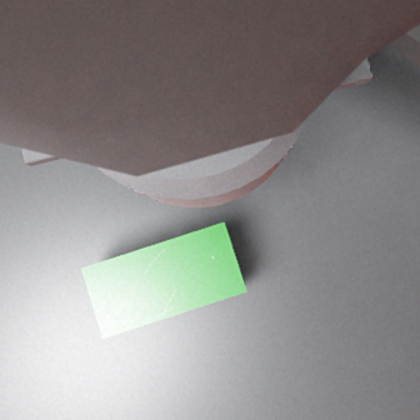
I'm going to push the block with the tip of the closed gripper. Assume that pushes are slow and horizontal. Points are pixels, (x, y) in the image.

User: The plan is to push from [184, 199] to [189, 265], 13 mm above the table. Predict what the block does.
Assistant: It slides, and turns clockwise by about 20° (seen from above).

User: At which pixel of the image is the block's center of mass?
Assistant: [168, 277]
